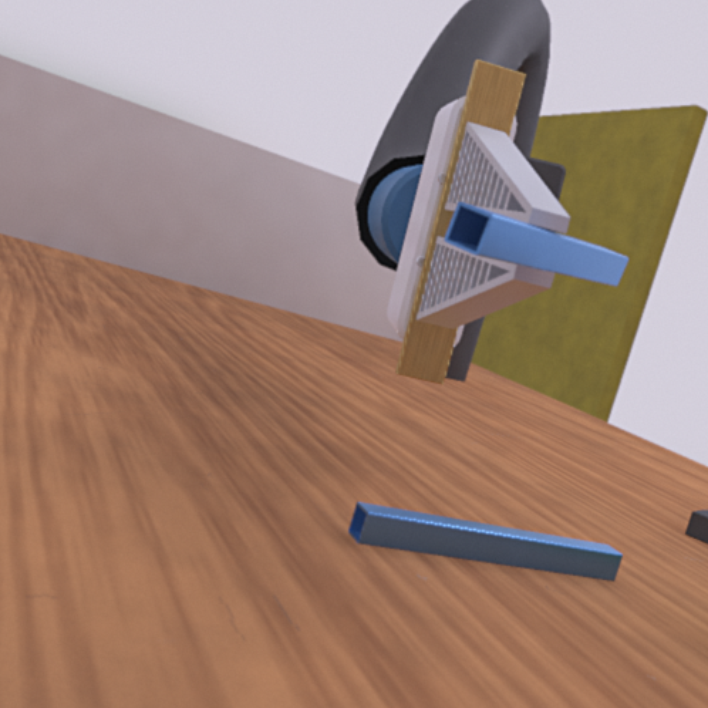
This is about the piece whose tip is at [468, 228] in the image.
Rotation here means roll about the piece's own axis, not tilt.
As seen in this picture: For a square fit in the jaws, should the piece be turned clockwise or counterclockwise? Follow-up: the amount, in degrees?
Counterclockwise, 7.3 degrees
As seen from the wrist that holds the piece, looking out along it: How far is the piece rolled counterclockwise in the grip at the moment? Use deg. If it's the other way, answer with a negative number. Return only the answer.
7.3
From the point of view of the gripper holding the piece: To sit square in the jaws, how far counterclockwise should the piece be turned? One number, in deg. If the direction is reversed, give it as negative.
-7.3
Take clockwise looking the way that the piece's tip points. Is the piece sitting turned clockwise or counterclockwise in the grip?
Counterclockwise
